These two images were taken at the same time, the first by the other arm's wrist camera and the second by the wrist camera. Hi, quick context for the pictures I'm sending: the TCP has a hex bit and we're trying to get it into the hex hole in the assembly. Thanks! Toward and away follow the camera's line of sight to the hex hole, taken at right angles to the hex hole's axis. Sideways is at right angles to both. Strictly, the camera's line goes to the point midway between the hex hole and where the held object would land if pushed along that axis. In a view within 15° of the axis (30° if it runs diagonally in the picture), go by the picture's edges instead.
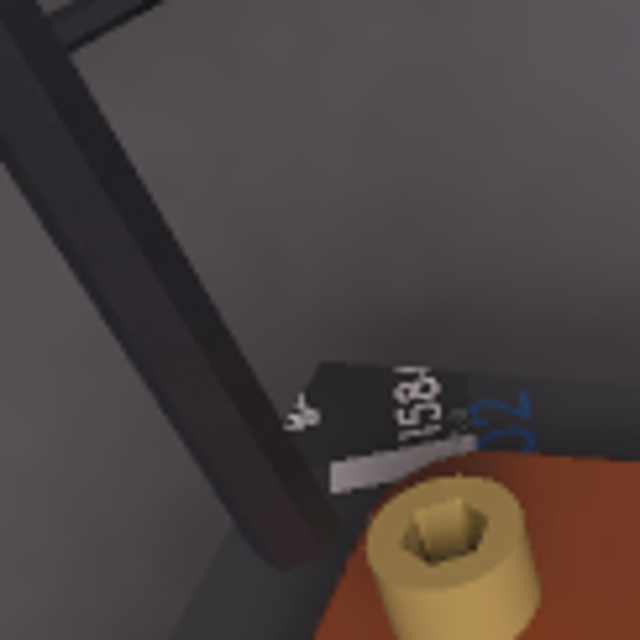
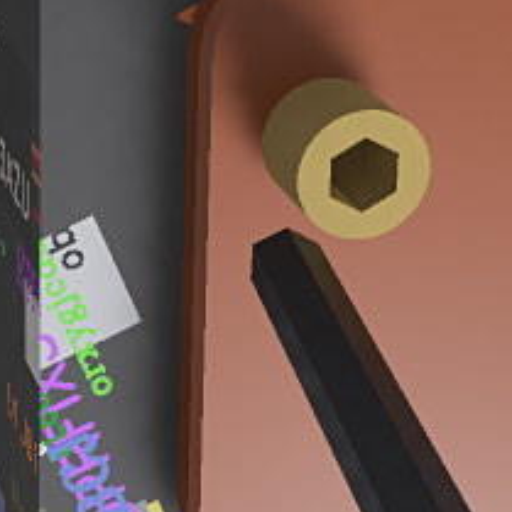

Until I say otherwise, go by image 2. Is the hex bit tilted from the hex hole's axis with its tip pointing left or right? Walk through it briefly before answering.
Tip at [283, 259]
30 mm back along its center line: [395, 475]
If it were straight, that would be at [454, 453]
The difference has a component of 57.6 px left
At about 15.76 px/mm, that's 57.6 / 15.76 = 3.7 mm
Its tail end leans asin(3.7 / 30) = 7° that way, so its tip points right
Answer: right

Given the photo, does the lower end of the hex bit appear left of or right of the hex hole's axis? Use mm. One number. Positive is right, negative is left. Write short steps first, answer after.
Tip at [283, 259], hex hole at [364, 175]
Gap along the axis ≈ 3.8 mm
Pushed straight in, it lands at [266, 239]
Its miss has a component of 114.9 px left
Scale that way ≈ 12.45 px/mm
Offset = 114.9 / 12.45 = 9.2 mm
Answer: -9.2
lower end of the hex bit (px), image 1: [300, 541]
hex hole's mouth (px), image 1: [445, 531]
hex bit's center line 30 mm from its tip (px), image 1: [106, 225]
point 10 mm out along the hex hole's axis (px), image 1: [417, 438]
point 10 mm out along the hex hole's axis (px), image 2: [417, 223]
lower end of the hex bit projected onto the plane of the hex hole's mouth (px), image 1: [313, 575]
